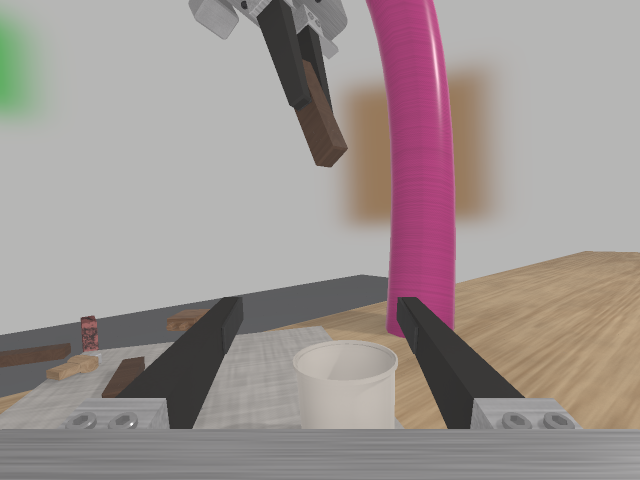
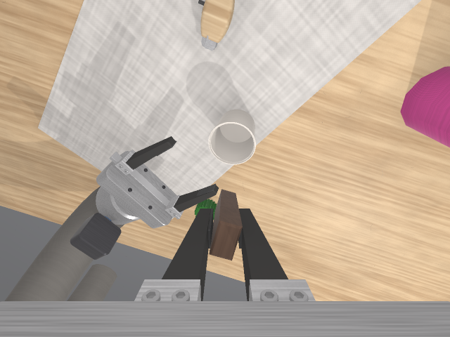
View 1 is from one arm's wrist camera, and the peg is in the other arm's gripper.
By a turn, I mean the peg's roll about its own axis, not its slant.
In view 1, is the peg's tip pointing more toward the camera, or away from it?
Toward

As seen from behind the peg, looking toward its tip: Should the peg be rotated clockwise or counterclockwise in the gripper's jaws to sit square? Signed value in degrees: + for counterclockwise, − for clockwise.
+16.2

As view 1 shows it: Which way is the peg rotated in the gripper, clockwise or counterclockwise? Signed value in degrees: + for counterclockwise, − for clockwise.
+16.2

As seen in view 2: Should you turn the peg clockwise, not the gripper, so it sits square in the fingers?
No

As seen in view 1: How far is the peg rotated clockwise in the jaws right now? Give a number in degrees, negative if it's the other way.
-16.2
